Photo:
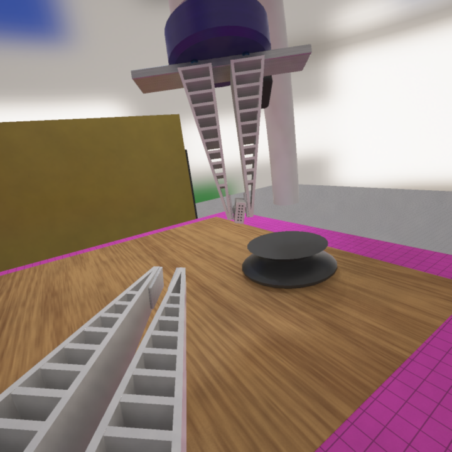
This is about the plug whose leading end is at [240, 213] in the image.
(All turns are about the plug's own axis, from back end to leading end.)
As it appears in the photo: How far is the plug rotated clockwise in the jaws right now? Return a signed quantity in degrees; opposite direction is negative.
13
